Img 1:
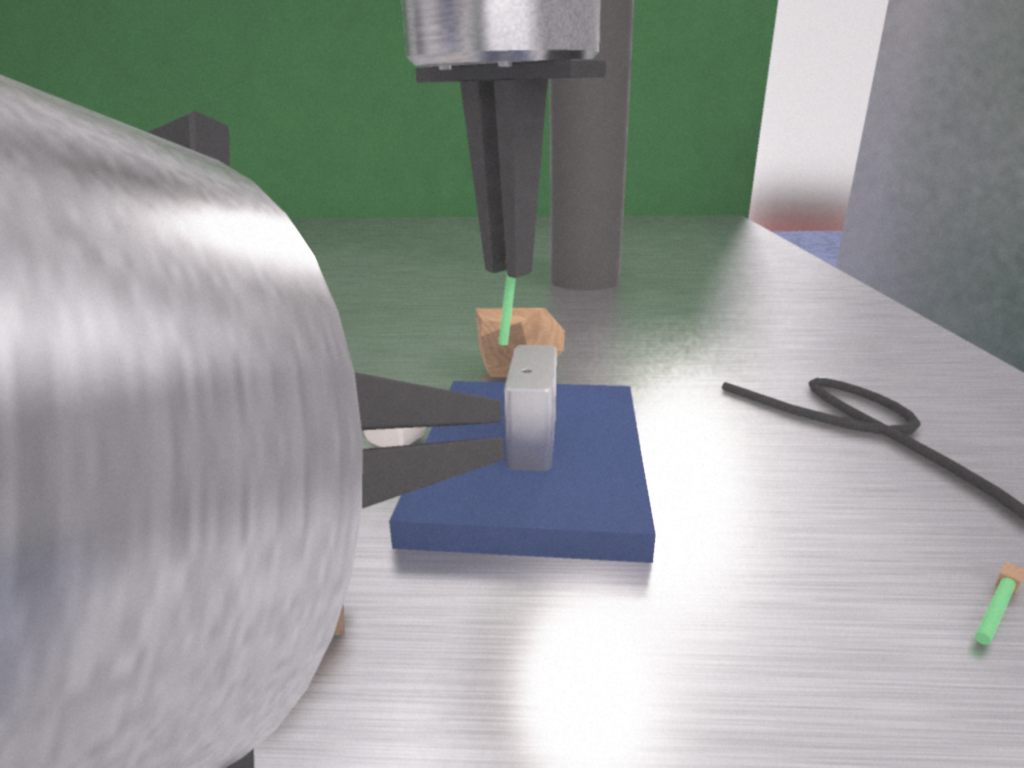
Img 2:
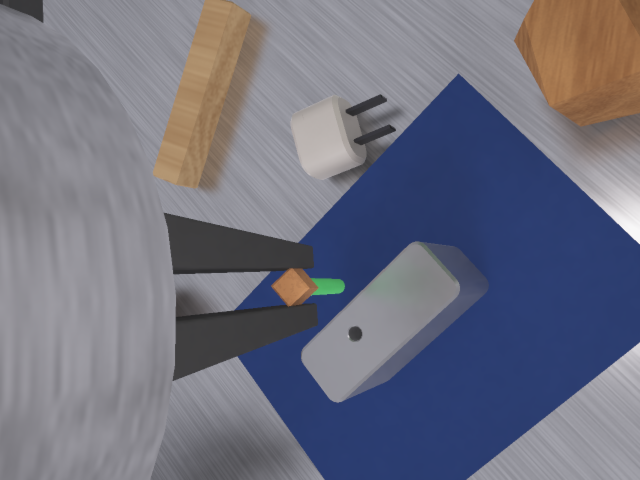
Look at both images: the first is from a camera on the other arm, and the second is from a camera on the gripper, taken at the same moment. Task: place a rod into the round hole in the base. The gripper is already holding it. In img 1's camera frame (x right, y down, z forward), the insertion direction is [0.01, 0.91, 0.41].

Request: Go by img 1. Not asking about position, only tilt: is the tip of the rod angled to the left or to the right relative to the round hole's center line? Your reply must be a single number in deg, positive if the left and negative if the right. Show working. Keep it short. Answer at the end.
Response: Tip at (503, 343)
30 mm back along its center line: (510, 281)
If it were straight, that would be at (501, 282)
The difference has a component of 8.6 px to the right
At about 2.15 px/mm, that's 8.6 / 2.15 = 4.0 mm
Its back end leans asin(4.0 / 30) = 8° that way, so its tip points to the left
Answer: 8

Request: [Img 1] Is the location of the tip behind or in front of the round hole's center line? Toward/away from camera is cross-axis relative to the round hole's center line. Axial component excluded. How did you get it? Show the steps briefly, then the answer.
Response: Img 1: tip at (503, 343), round hole at (526, 370)
Img 2: tip at (337, 286), round hole at (354, 333)
Let g be the gap along the axis, d the offset away from img 1's camera, and s the offset to the right in img 1
s ≈ -11.1 mm
In img 1 it looks 13.0 mm out along the axis: 0.92 g + 0.39 d + 0.01 s = 13.0
In img 2 it looks 1.9 mm out along the axis: 0.41 g - 0.76 d - 0.51 s = 1.9
Solving: g = 9.9 mm, d = 10.3 mm
Answer: Behind

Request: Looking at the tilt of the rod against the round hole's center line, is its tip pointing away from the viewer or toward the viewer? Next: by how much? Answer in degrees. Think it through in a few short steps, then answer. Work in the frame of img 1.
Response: Tip at (503, 343)
30 mm back along its center line: (510, 281)
If it were straight, that would be at (501, 282)
The difference has a component of 2.5 px away from the viewer
At about 0.56 px/mm, that's 2.5 / 0.56 = 4.5 mm
Its back end leans asin(4.5 / 30) = 9° that way, so its tip points toward the viewer
Answer: 9° toward
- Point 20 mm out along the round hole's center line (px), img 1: (526, 330)
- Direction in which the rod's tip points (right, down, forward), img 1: [-0.12, 0.96, 0.27]
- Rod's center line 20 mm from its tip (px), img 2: (320, 286)
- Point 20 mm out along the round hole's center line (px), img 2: (326, 339)
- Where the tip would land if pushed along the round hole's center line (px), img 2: (350, 285)
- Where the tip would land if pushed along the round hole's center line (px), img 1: (503, 362)
